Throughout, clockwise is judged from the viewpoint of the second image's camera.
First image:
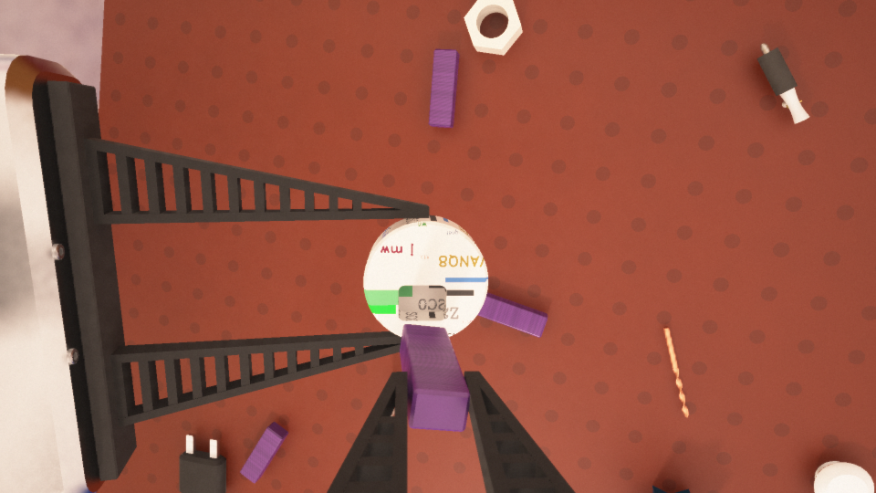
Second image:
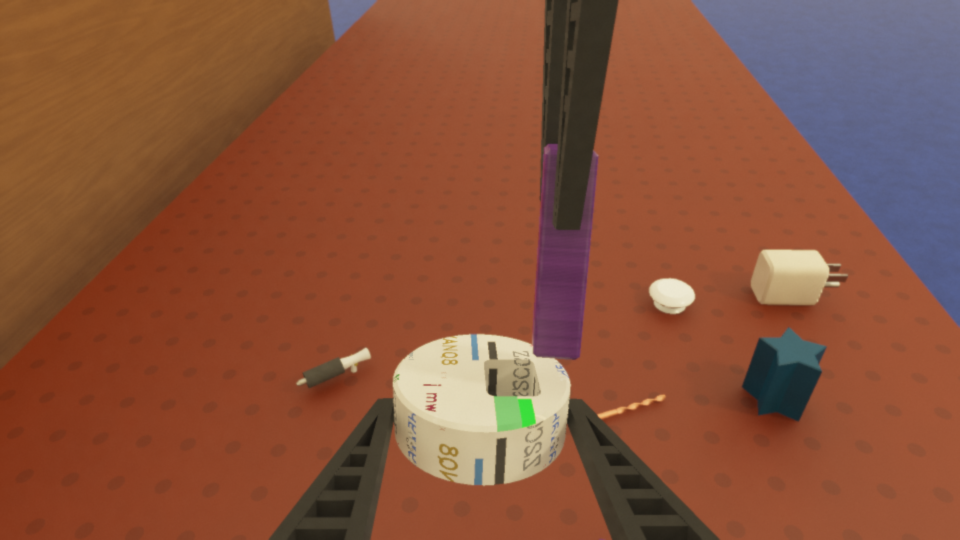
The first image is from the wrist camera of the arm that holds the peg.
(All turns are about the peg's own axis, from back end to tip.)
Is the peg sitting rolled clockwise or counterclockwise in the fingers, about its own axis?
Clockwise
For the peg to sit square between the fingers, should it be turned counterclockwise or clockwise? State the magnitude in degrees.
7° counterclockwise
